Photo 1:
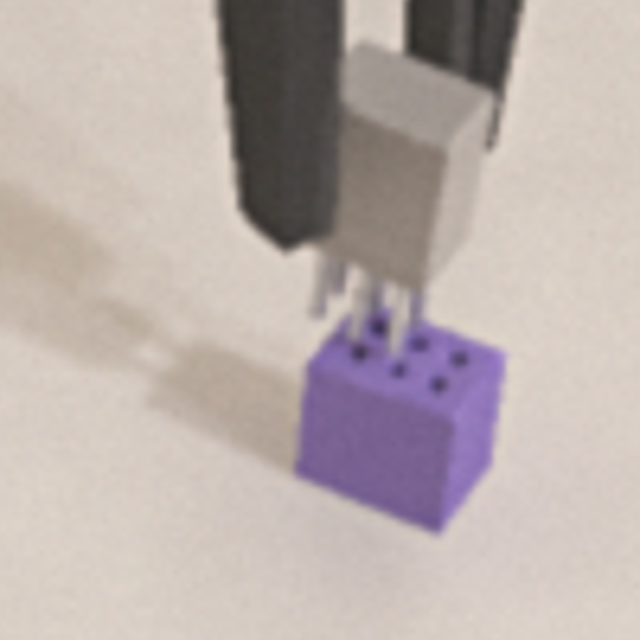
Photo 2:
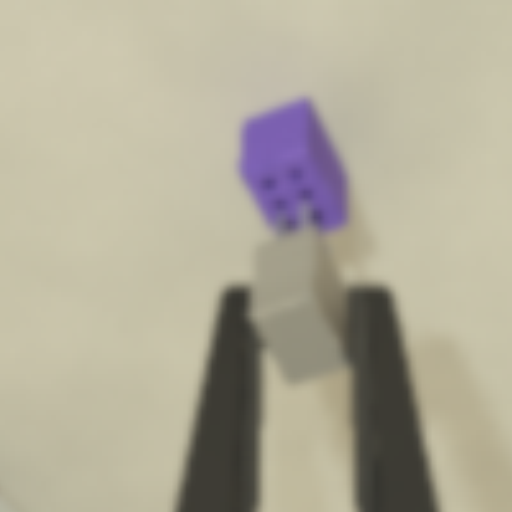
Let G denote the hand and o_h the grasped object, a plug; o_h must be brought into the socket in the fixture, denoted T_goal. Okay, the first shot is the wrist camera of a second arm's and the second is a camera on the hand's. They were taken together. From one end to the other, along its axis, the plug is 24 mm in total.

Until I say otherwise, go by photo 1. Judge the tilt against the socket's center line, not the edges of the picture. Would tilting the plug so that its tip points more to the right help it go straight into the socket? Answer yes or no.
yes
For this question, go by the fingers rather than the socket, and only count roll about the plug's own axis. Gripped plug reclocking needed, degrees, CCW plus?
-23.3°
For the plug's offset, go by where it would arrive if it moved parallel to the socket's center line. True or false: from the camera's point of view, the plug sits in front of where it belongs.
False
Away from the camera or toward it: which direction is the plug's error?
Away from the camera.
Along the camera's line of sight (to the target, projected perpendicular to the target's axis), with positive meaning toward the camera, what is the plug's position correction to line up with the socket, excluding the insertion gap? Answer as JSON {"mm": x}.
{"mm": 2}
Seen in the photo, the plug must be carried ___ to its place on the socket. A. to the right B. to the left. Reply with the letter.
A
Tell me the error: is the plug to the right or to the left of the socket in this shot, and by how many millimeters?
To the left, 4 millimeters
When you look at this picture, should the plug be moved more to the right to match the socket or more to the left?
right
